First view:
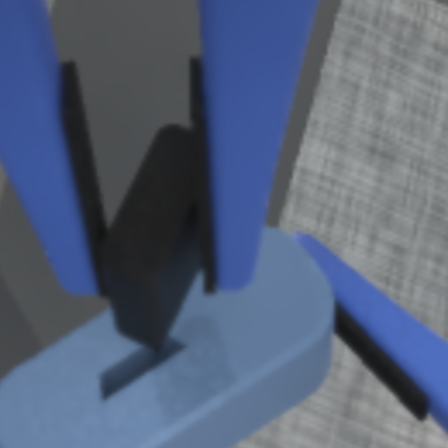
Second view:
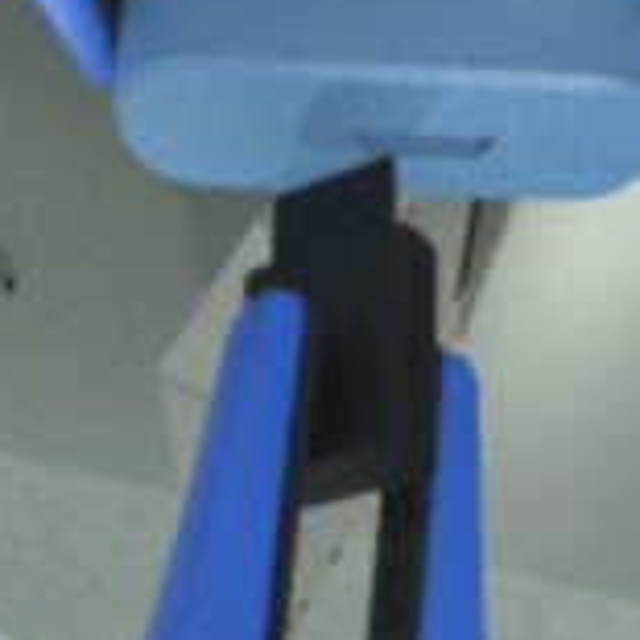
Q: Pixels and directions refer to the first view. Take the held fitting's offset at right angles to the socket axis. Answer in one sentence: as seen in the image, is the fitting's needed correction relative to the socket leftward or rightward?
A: Its needed correction is leftward.
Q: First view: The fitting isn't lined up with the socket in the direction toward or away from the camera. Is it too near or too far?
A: Too far
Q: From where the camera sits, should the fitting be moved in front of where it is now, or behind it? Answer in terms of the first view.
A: in front
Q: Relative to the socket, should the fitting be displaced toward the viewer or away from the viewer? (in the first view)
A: Toward the viewer
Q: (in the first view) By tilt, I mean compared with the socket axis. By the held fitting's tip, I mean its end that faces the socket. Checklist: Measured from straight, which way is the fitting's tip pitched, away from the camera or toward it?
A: The tip is pitched 7° away from the camera.
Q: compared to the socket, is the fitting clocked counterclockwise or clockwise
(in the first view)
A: counterclockwise
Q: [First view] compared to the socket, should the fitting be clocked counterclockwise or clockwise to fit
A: clockwise
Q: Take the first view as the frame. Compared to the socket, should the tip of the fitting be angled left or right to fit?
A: Right.
